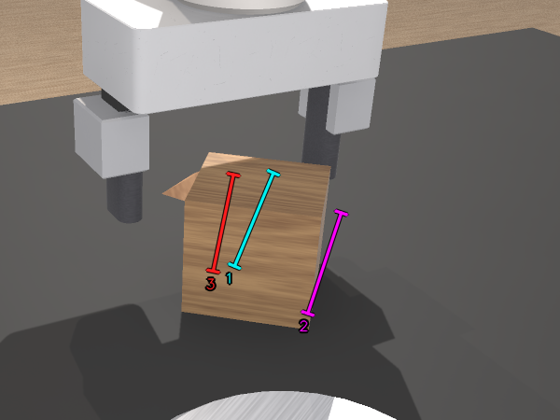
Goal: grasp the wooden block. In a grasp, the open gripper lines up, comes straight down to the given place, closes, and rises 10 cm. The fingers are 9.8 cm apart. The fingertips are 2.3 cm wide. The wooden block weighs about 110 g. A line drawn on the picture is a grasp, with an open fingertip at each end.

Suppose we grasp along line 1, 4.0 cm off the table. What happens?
It's held firmly, and lifts cleanly.
